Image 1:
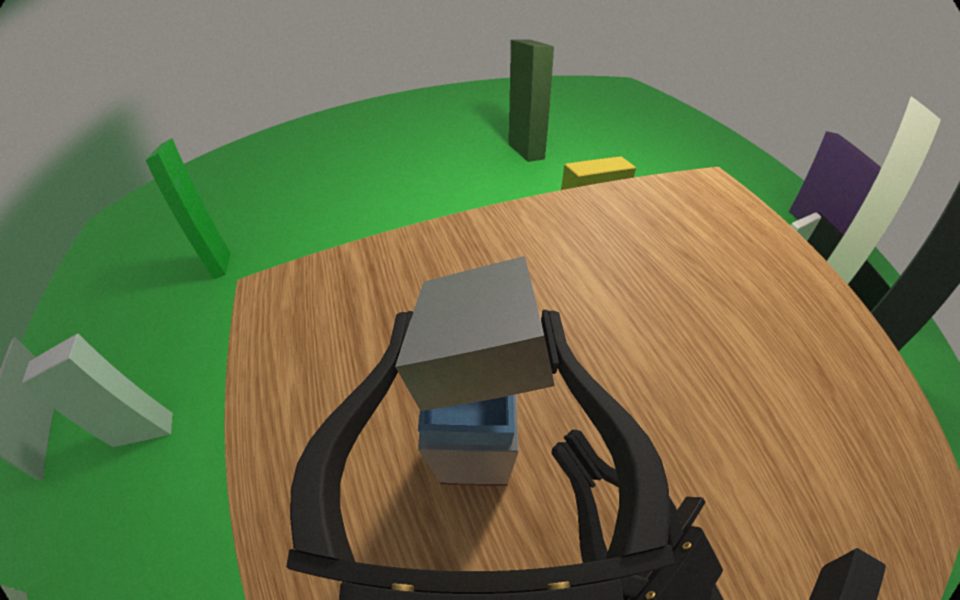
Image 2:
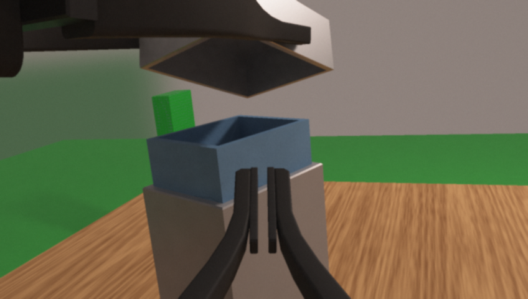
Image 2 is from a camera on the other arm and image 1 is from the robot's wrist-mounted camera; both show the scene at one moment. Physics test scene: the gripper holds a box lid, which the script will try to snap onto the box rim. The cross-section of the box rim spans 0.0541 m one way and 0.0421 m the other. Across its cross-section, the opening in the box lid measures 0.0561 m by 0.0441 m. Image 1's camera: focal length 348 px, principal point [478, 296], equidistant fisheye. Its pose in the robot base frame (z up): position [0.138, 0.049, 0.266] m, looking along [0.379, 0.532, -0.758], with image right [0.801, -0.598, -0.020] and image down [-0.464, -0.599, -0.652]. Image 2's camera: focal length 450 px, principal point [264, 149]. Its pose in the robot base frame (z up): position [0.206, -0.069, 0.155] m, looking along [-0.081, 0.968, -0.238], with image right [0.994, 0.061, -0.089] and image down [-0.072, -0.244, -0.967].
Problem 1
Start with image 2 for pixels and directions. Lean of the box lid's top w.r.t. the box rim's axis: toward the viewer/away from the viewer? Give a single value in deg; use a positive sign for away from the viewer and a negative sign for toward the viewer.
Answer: 25
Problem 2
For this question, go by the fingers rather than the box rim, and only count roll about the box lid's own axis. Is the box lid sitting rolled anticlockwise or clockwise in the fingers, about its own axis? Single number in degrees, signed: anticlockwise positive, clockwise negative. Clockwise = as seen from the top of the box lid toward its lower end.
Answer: -2
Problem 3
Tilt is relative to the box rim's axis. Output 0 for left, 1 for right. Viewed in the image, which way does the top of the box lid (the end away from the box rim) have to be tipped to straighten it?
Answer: 0
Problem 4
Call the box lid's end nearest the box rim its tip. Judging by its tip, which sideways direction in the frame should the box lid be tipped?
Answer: Right
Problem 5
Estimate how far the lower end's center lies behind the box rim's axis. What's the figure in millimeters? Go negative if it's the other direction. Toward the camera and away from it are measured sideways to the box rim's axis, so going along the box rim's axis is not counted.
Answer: -5
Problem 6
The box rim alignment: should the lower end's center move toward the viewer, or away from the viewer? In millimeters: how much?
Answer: 5 mm away
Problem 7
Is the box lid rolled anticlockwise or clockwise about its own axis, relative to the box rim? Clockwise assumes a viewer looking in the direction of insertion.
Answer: Anticlockwise
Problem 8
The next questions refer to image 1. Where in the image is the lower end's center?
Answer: [485, 347]
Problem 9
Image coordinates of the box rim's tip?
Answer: [467, 377]
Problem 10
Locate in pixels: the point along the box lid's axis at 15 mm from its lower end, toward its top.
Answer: [475, 318]
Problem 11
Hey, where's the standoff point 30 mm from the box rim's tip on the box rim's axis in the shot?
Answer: [464, 342]
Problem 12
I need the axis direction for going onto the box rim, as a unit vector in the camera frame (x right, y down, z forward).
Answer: [0.02, 0.65, 0.76]
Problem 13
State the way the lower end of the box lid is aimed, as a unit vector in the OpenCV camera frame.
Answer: [0.28, 0.84, 0.47]
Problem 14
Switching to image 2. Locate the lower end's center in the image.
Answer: [241, 69]
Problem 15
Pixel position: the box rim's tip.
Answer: [229, 128]
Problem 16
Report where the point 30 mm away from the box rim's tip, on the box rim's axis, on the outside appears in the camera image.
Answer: [221, 55]
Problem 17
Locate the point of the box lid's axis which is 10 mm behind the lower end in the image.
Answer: [239, 45]
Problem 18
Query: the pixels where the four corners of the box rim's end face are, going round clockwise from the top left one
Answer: [146, 139], [239, 114], [308, 119], [216, 148]
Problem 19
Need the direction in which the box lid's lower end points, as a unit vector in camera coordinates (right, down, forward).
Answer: [0.07, 0.98, -0.19]
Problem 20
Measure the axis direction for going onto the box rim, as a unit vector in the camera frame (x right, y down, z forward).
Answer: [0.09, 0.97, 0.24]
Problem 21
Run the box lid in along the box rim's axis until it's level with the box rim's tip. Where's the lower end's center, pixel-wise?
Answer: [247, 129]
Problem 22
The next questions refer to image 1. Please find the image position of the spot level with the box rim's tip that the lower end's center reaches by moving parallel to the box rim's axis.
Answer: [486, 374]
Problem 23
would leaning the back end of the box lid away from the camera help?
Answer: no
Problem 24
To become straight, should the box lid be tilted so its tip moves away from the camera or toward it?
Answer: It should be tilted so its tip moves away from the camera.
